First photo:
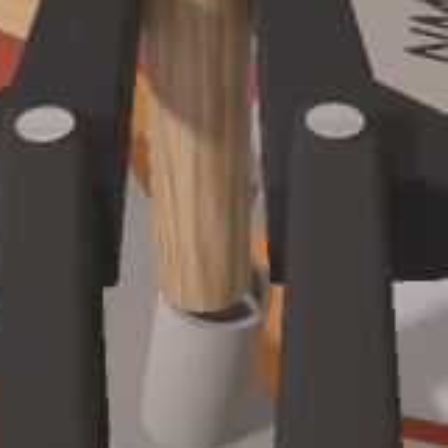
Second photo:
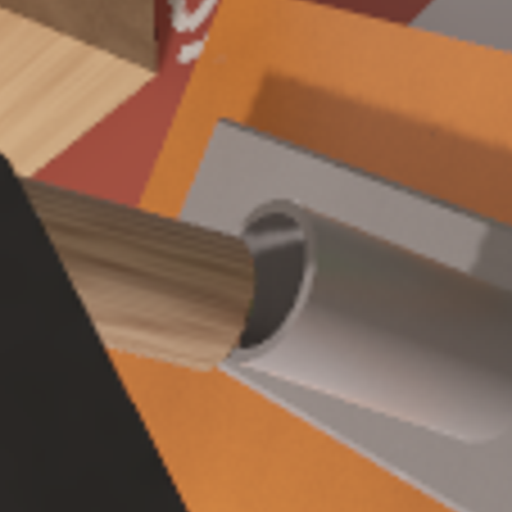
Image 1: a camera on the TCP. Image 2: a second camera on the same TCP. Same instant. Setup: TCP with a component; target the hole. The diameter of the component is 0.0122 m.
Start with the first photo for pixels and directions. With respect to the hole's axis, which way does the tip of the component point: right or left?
Right
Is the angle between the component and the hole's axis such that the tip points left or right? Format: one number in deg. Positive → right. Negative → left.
+9
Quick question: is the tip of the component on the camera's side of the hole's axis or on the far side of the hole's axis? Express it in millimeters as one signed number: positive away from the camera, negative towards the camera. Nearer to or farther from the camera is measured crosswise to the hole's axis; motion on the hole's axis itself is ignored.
-2.7
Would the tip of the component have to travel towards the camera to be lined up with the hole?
No
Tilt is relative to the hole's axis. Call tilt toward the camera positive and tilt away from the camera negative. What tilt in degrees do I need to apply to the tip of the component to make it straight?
-4°
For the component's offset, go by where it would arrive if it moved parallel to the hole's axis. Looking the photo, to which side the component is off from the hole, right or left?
Left
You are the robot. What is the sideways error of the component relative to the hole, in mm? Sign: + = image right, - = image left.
-1.8 mm
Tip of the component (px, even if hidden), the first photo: (204, 283)
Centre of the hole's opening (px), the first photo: (217, 286)
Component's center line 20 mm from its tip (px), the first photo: (200, 161)
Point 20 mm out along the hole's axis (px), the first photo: (239, 180)
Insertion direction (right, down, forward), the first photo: [-0.17, 0.80, 0.58]
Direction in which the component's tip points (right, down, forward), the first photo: [-0.01, 0.86, 0.52]
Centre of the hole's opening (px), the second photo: (259, 280)
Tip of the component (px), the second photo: (225, 305)
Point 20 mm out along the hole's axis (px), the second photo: (77, 211)
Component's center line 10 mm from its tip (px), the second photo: (124, 278)
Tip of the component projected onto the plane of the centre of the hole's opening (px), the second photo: (253, 315)
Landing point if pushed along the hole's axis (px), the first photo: (201, 299)
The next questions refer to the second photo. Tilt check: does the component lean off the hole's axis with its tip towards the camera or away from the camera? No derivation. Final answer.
Towards
